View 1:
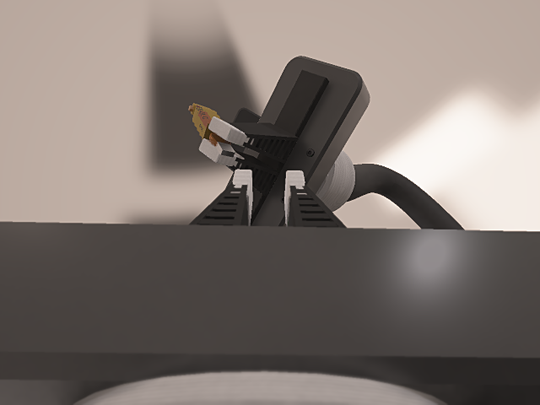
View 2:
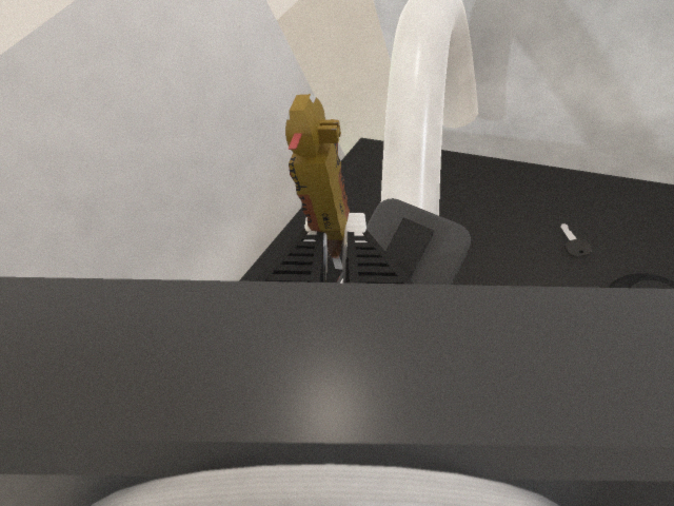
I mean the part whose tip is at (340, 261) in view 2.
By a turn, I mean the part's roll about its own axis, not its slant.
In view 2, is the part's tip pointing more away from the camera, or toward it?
away
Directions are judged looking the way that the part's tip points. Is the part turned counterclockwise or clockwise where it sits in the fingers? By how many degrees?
10° clockwise
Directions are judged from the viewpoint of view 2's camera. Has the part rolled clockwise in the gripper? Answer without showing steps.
yes
